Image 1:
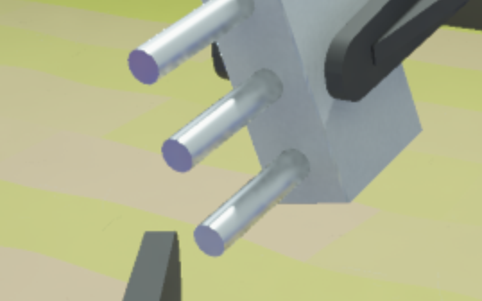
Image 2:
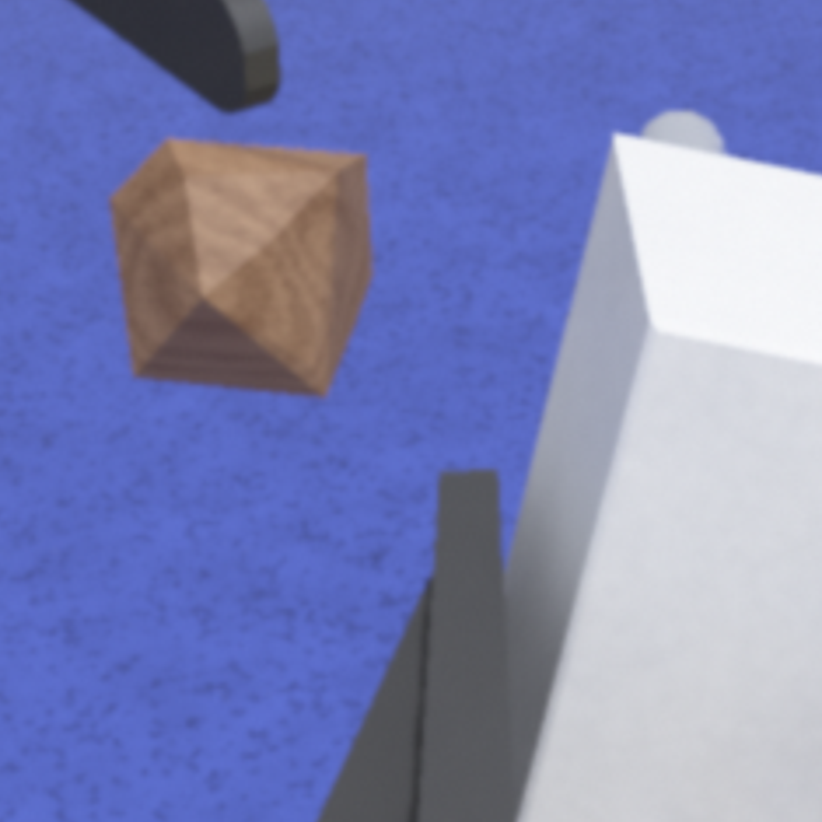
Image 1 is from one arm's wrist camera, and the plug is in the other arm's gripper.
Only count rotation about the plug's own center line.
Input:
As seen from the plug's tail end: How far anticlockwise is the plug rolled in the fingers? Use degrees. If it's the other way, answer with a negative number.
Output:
-14
